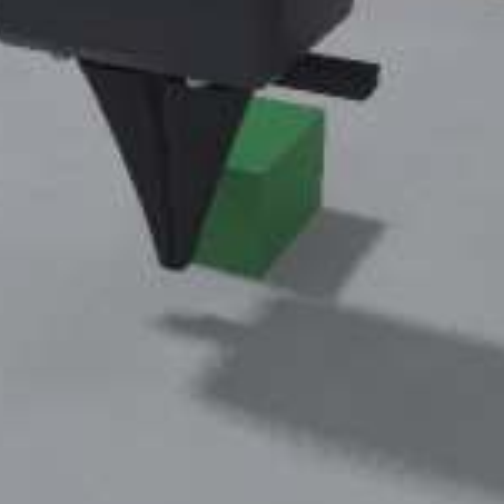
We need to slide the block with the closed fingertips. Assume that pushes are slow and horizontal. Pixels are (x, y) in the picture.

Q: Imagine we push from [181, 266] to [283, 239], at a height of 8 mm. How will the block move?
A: It slides, and turns counterclockwise by about 20° (seen from above).

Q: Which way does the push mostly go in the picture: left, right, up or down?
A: right
